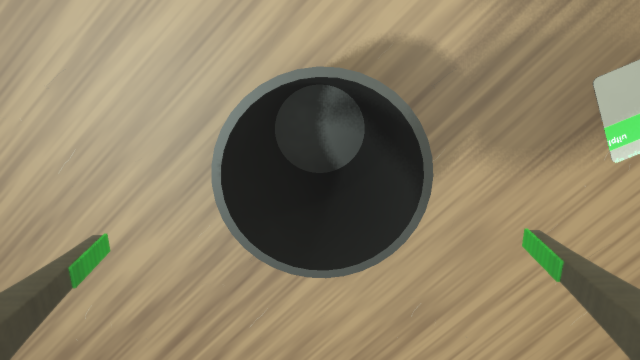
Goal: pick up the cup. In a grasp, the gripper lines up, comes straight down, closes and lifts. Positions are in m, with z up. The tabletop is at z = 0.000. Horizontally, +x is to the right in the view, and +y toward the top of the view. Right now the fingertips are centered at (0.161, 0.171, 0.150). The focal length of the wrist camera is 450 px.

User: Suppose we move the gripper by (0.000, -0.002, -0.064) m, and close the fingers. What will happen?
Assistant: It's held firmly, and lifts cleanly.

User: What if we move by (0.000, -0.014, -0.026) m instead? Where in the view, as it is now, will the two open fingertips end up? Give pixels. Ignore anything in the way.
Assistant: (150, 246) and (482, 242)

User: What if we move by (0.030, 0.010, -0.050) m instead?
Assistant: (248, 154) and (546, 151)

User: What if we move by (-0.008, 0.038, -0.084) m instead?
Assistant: (163, 67) and (426, 64)

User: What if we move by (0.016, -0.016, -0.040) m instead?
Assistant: (209, 233) and (511, 229)

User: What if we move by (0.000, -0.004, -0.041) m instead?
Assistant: (161, 200) and (470, 196)

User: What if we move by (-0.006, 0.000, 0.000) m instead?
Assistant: (86, 242) and (499, 237)
